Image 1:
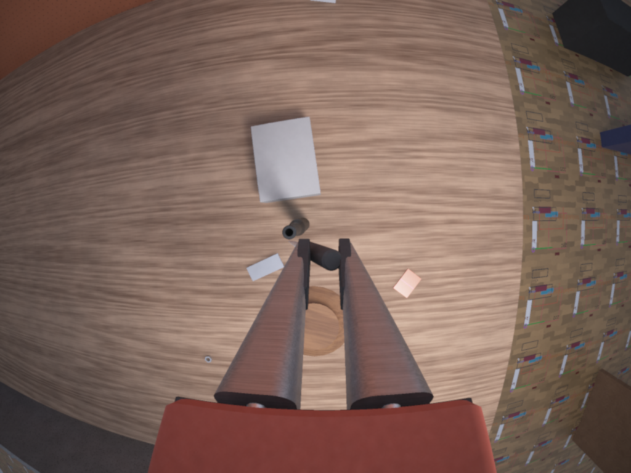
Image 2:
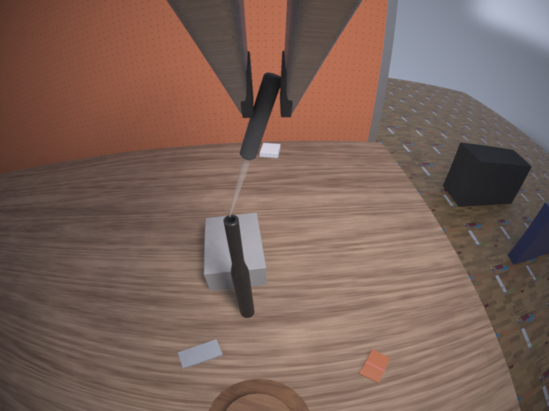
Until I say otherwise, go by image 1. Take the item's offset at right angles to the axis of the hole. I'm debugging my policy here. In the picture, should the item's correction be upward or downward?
Upward
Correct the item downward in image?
No
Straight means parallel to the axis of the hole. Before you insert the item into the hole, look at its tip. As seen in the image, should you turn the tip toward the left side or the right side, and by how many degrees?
The right side, 18 degrees
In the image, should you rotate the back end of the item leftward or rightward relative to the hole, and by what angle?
Leftward, 18°
